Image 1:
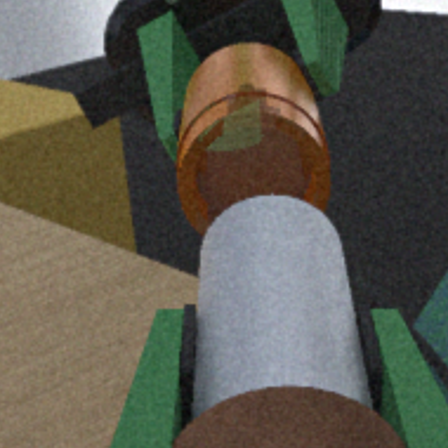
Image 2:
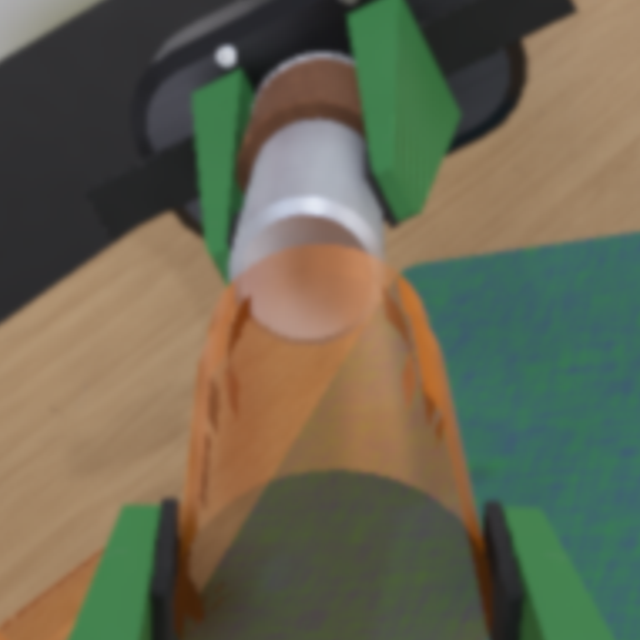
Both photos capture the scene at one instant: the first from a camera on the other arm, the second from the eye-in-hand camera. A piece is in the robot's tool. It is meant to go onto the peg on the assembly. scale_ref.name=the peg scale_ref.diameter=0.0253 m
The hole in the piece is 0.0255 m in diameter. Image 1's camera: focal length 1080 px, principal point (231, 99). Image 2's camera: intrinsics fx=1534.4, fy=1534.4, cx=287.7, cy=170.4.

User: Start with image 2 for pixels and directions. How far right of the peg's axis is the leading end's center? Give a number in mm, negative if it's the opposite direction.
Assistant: 3
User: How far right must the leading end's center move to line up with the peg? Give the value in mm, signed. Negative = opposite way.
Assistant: -3
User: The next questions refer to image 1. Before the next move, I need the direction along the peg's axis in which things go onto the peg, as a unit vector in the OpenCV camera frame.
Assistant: [0.00, 0.37, -0.93]
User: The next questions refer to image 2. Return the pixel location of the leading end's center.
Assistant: (318, 346)
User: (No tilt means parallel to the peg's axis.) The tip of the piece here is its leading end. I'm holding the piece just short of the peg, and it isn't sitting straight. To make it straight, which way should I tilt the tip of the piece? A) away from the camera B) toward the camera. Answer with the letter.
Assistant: A
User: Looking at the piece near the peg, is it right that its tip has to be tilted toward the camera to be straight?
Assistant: No
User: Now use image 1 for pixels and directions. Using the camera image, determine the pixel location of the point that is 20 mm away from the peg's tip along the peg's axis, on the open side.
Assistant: (267, 202)
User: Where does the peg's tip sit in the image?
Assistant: (270, 253)
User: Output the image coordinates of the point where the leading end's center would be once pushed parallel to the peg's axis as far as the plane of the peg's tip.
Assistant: (257, 259)
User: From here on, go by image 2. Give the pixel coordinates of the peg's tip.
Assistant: (306, 276)
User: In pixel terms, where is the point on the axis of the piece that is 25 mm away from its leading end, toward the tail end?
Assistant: (323, 435)
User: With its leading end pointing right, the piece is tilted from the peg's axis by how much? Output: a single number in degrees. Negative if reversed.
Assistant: -3.4
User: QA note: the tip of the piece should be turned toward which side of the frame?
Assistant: Right
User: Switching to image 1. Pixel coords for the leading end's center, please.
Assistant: (254, 185)
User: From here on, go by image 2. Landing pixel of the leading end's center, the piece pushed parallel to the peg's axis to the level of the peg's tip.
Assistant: (323, 277)
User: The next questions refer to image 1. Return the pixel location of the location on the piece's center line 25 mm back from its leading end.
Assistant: (251, 148)
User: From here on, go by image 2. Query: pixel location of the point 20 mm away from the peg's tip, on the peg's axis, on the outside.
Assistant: (302, 319)
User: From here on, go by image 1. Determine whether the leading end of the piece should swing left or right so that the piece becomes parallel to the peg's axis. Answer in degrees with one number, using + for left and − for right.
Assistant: 0.5
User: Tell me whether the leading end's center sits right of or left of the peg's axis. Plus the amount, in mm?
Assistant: 2 mm left
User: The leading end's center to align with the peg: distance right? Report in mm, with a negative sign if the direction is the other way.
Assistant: 2
